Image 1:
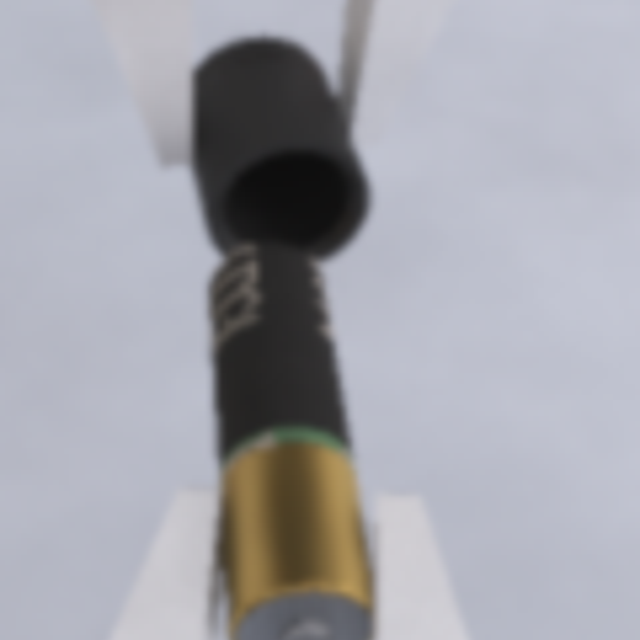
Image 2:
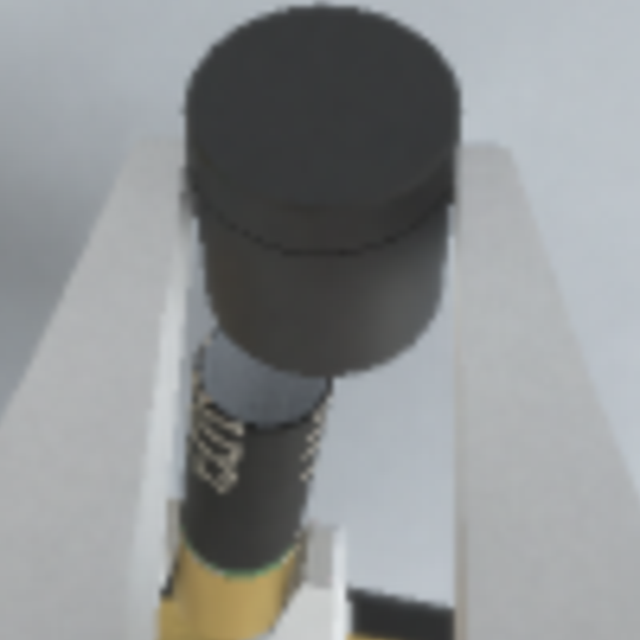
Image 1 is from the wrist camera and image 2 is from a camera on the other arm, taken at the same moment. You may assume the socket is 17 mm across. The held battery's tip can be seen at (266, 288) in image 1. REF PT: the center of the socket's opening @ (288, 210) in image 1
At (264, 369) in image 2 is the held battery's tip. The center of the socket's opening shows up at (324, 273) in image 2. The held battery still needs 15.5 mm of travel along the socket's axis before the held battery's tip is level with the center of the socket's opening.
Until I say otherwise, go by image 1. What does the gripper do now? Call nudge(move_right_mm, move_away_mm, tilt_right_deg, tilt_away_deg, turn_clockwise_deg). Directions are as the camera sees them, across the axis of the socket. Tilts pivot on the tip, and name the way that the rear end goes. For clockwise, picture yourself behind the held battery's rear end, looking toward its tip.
nudge(5.6, 2.8, 6, 5, 0)
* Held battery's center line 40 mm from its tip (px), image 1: (295, 548)
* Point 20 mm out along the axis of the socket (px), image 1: (322, 315)
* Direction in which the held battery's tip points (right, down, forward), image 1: [-0.08, -0.73, 0.68]
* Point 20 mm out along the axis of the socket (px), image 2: (325, 383)
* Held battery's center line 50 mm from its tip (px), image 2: (229, 589)
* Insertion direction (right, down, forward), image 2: [0.00, -0.64, -0.77]
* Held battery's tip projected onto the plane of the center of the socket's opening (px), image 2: (258, 282)
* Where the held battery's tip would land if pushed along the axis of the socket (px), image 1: (243, 208)
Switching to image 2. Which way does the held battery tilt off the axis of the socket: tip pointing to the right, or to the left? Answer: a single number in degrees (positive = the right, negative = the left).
7
